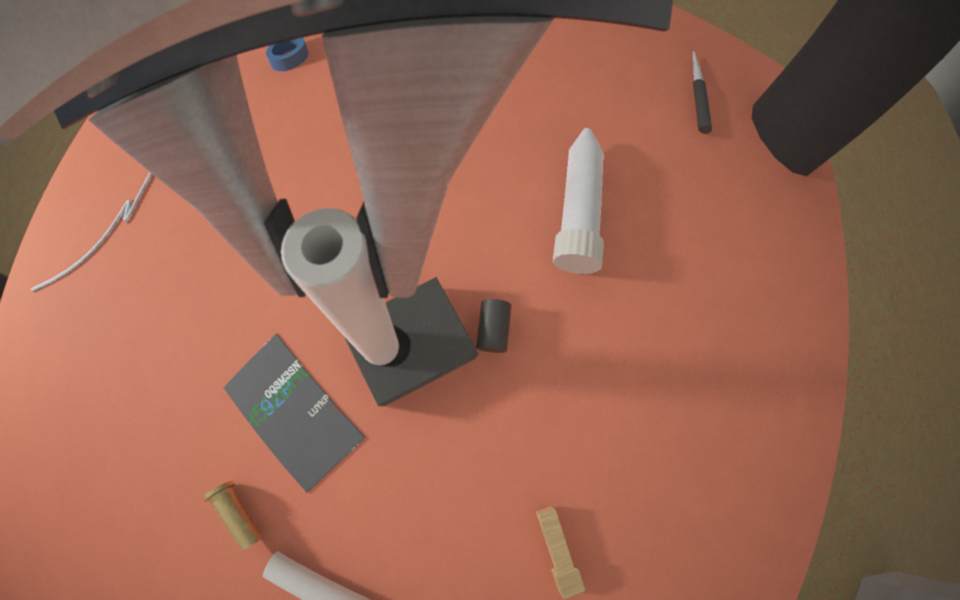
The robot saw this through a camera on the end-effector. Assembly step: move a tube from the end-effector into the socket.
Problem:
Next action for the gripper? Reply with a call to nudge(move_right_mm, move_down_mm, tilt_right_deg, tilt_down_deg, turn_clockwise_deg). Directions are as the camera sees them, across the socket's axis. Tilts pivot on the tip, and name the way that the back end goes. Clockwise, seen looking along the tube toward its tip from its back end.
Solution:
nudge(4.0, -0.8, -3, 2, 0)
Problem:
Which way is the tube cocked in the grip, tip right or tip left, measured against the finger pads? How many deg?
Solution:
left, 10°
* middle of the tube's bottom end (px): (379, 346)
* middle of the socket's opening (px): (390, 345)
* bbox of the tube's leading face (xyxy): [361, 327, 398, 364]
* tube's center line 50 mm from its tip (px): (361, 316)
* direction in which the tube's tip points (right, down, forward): [-0.11, 0.27, 0.96]
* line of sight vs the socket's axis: 12°
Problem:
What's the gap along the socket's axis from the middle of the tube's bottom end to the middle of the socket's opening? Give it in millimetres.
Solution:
Can't tell exactly when looking along the axis: about 0 to 15 mm. A look from the side would help.
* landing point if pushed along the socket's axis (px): (380, 347)
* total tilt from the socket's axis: 4°
